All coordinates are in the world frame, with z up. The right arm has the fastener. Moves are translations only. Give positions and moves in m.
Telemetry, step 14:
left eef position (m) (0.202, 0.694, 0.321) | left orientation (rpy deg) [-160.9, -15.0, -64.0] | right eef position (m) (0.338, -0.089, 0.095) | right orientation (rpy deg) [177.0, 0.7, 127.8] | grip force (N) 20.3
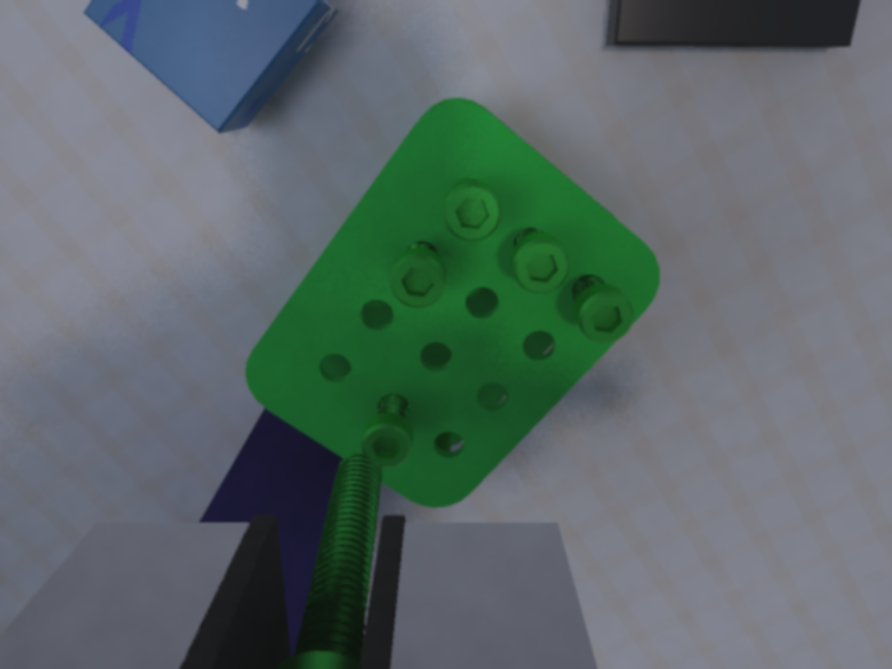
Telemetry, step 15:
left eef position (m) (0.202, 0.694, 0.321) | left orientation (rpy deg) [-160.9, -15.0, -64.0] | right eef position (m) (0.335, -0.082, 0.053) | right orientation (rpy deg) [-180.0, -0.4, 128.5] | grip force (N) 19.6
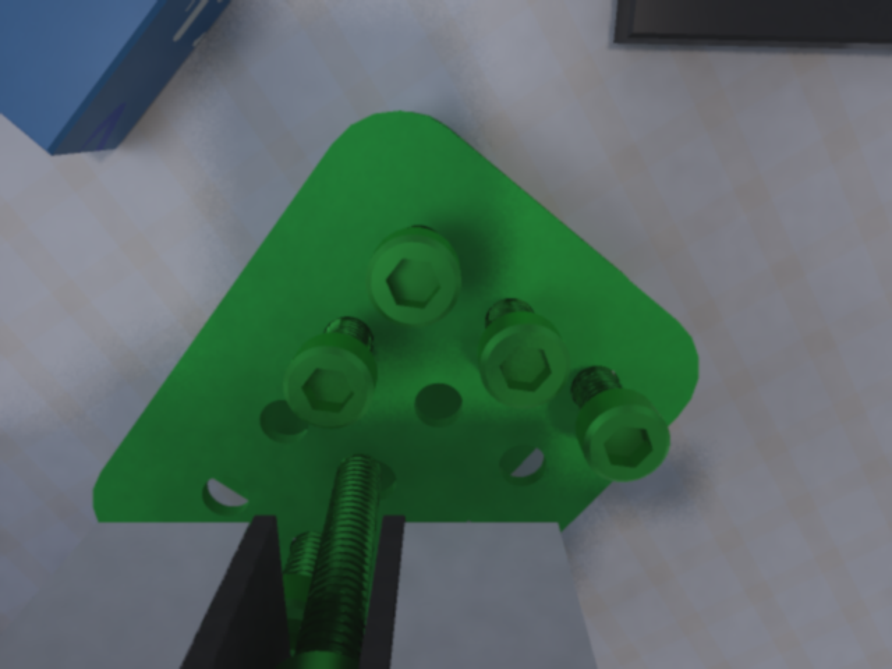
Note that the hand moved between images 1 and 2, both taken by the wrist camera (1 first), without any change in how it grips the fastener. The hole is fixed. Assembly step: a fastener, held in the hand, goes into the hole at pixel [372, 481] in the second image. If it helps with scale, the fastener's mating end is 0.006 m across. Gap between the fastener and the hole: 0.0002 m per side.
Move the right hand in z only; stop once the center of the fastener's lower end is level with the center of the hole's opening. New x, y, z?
(0.335, -0.082, 0.052)

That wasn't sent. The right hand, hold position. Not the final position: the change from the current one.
(0.000, 0.000, 0.000)
